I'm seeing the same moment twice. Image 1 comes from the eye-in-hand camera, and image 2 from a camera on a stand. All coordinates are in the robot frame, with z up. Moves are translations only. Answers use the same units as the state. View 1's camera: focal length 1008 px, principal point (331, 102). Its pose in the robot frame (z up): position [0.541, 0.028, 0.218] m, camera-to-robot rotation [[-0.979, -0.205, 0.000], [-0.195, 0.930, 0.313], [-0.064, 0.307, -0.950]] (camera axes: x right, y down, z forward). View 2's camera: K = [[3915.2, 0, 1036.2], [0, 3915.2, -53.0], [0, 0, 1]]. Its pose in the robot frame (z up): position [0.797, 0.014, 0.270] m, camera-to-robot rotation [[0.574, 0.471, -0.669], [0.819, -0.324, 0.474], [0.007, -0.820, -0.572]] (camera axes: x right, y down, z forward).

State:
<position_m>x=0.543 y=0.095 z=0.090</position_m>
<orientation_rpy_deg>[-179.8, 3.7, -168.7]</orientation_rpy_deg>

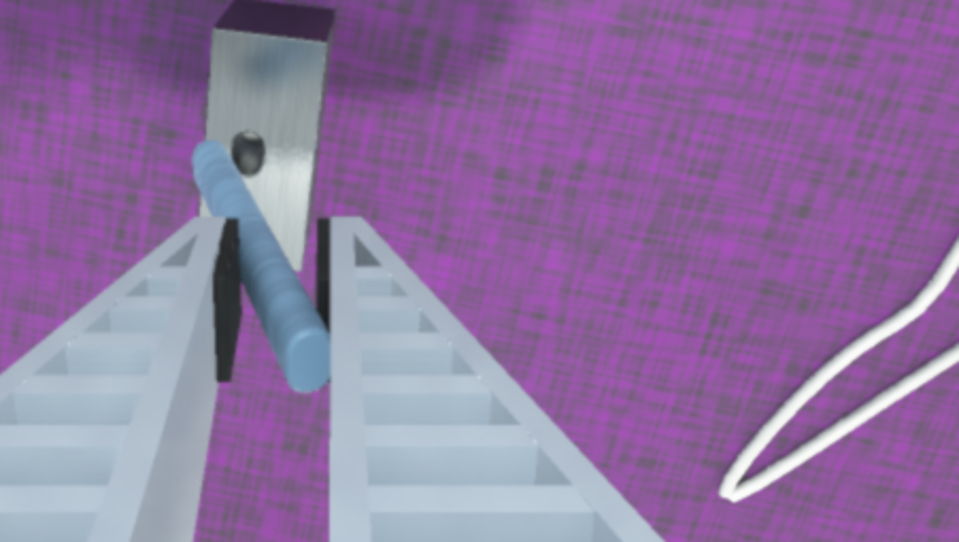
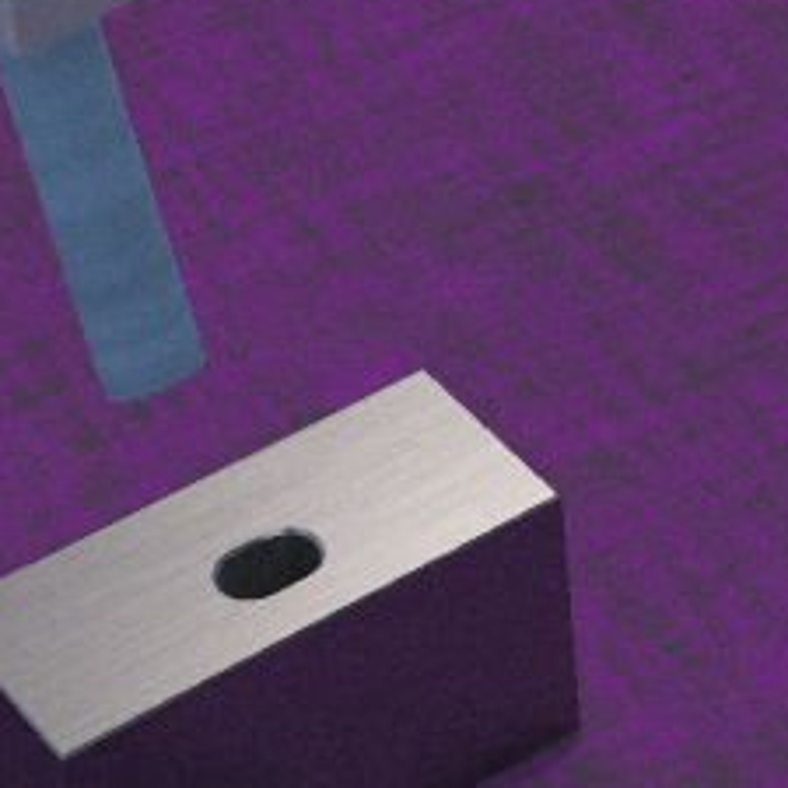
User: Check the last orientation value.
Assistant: [-179.8, 3.7, -168.7]

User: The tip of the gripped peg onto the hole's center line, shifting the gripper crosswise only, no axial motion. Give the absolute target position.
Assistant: x=0.539 y=0.104 z=0.090

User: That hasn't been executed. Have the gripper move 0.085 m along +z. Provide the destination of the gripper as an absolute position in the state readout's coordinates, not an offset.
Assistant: x=0.543 y=0.095 z=0.175
